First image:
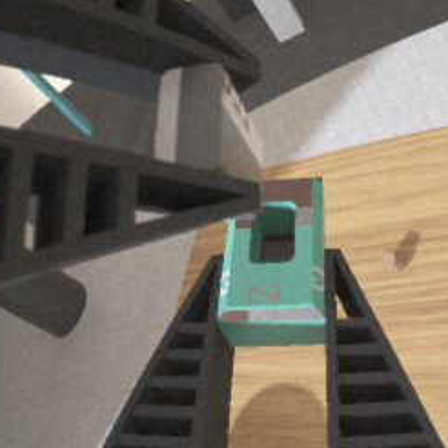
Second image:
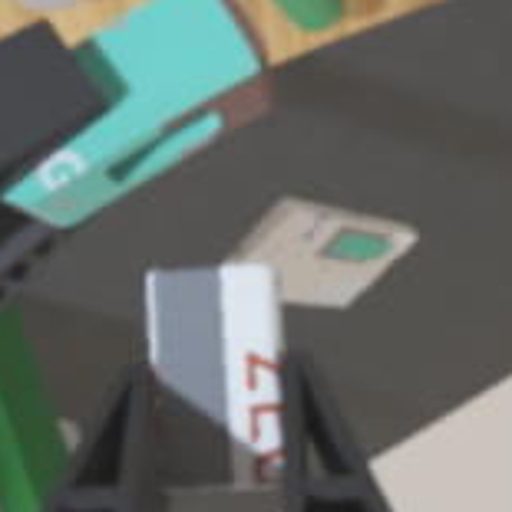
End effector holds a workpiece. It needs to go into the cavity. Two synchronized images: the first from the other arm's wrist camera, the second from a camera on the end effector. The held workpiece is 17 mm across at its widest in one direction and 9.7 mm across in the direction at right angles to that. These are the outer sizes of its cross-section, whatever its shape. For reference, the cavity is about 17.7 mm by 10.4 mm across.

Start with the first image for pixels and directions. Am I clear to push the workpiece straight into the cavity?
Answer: Not yet. Tilt the workpiece's tail end 8° right and 25° away from the camera, pivoting on its tip. Move the workpiece 4 mm right and 1 mm away from the camera. Then guide it straight in.

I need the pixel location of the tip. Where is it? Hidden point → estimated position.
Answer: x=238, y=178

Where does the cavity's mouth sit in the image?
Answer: x=272, y=231

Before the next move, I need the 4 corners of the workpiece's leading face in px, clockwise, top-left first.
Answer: x=215, y=141, x=262, y=136, x=263, y=218, x=214, y=222

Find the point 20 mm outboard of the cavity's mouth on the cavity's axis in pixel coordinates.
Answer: x=258, y=170

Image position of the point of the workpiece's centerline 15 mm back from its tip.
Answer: x=216, y=151

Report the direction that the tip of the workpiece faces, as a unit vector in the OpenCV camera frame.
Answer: [0.04, 0.14, 0.99]

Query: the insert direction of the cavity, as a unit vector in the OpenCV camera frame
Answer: [0.03, 0.56, 0.83]

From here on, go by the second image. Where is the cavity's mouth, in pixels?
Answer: x=163, y=147

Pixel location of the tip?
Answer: x=214, y=271

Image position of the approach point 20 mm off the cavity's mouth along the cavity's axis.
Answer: x=230, y=266

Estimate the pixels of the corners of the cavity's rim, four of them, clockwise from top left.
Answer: x=100, y=171, x=212, y=106, x=222, y=126, x=119, y=186

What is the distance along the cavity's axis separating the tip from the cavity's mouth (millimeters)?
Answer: 20

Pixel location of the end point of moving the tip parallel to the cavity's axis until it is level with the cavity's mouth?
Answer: x=145, y=148

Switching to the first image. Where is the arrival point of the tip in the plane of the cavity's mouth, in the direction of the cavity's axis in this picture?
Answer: x=255, y=239

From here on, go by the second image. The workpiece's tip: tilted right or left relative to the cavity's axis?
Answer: right

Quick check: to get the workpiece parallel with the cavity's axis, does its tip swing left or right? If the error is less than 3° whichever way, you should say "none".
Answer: left
